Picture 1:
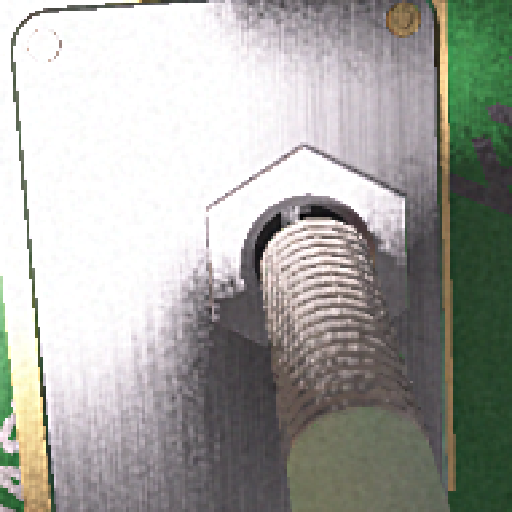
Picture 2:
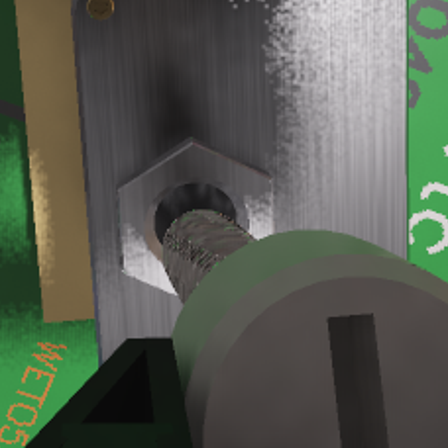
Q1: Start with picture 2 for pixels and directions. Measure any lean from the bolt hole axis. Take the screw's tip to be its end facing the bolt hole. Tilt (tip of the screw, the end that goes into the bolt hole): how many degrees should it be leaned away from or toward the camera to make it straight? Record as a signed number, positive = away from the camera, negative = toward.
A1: -17°
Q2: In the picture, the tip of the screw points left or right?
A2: left
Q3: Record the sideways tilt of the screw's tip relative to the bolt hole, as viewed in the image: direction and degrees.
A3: Left, 5°
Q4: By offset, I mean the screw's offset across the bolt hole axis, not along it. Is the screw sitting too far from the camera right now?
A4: Yes
